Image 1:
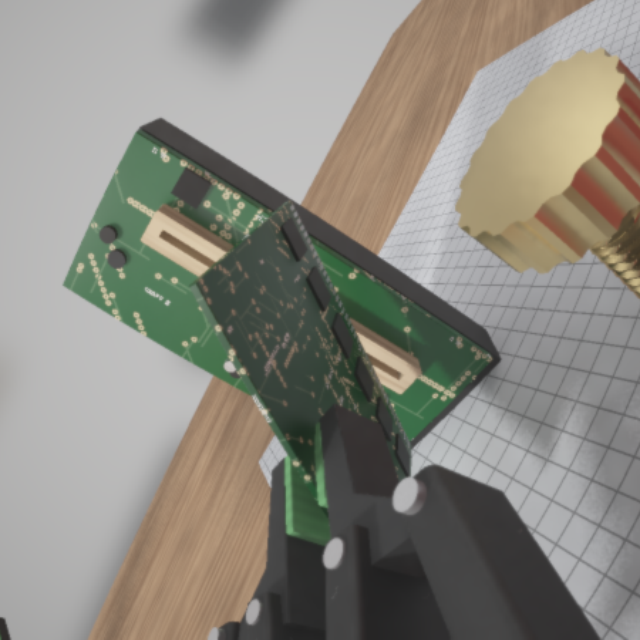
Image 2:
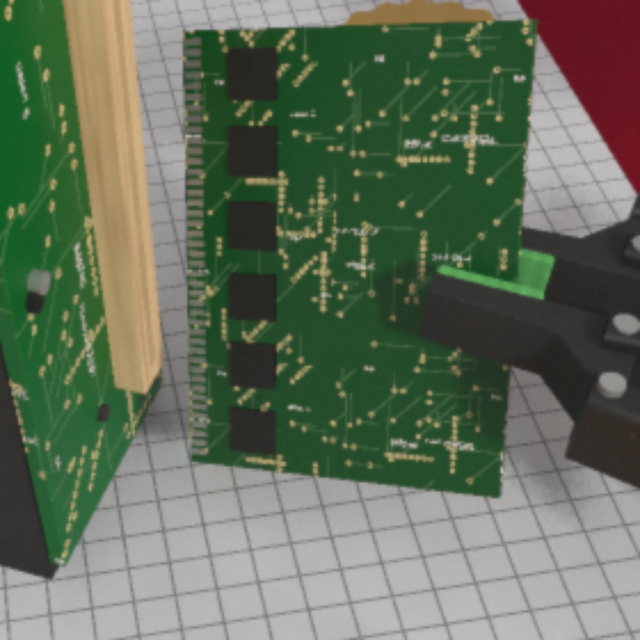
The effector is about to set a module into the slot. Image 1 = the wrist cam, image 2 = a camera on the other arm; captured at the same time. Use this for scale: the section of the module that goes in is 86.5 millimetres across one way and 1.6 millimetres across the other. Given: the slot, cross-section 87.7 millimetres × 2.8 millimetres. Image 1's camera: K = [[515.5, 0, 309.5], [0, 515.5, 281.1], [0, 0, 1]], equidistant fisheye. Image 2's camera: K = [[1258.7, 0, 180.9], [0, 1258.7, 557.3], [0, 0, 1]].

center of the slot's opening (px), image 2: (136, 197)
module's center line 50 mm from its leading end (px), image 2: (427, 270)
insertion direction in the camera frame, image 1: [0.02, -0.43, 0.90]
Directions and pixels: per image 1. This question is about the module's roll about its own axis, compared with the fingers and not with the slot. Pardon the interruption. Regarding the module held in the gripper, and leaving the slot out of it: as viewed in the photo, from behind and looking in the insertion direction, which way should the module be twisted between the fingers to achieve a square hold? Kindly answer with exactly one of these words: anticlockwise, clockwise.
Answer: anticlockwise
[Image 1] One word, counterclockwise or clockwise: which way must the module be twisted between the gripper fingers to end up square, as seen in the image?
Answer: counterclockwise
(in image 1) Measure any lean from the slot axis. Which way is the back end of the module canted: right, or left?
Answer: It's canted left.
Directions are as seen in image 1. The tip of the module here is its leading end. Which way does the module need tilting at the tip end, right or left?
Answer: Left
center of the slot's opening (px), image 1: (287, 310)
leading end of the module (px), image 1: (355, 335)
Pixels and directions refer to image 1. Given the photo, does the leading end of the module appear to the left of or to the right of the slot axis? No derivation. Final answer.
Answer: right
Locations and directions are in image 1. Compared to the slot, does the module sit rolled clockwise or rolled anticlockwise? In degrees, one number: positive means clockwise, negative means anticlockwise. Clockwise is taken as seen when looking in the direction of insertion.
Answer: 29
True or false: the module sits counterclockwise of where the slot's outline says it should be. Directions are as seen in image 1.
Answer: False.
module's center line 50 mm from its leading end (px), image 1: (330, 439)
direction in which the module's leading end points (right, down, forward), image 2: [-0.91, -0.14, 0.40]
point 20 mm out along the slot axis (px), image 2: (234, 215)
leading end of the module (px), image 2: (188, 259)
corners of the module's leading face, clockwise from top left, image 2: (182, 42), (185, 42), (193, 450), (190, 452)
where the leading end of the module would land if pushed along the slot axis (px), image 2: (157, 252)
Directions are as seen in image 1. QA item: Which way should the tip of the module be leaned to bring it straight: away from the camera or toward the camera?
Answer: The tip should be leaned 5° toward the camera.
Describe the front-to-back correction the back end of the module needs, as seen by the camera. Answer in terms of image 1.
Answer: Leaning away from the camera
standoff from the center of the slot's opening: 6.8 mm
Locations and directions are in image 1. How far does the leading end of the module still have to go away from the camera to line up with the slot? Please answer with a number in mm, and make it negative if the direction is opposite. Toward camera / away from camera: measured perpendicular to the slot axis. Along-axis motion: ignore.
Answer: -4.5
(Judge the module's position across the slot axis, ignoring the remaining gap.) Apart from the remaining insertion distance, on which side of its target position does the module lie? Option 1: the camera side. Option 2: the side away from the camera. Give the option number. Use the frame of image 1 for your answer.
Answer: 2
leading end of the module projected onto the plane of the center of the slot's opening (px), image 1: (353, 324)
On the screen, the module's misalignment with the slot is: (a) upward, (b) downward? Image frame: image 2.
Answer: (b) downward
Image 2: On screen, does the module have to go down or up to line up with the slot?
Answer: Up
